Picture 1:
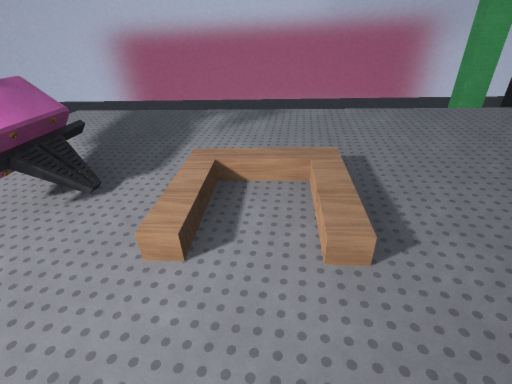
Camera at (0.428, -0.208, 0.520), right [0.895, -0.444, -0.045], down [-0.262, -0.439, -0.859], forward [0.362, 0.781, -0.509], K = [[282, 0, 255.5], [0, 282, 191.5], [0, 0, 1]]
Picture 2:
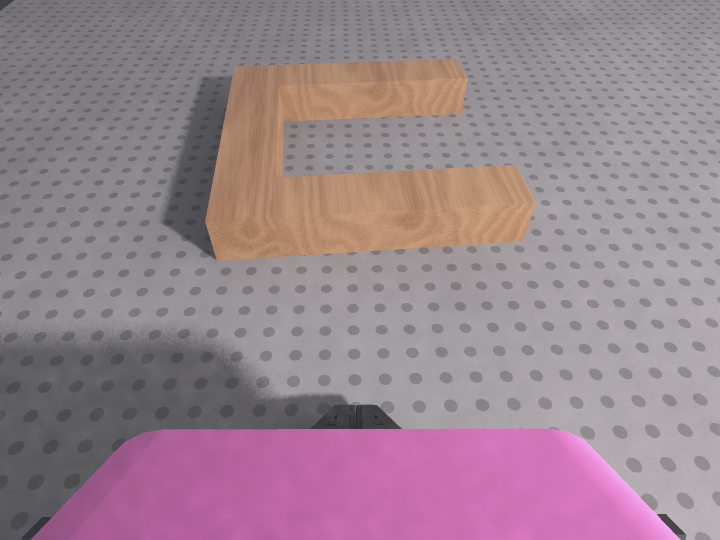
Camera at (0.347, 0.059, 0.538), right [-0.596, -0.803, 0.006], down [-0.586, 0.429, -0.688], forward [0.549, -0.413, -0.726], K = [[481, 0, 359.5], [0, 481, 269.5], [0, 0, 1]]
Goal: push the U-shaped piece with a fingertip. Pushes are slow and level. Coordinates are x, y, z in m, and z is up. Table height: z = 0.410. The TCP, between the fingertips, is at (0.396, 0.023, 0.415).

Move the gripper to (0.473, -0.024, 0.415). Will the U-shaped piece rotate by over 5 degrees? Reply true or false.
false

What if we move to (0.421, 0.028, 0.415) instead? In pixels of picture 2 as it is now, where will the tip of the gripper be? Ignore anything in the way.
(291, 364)
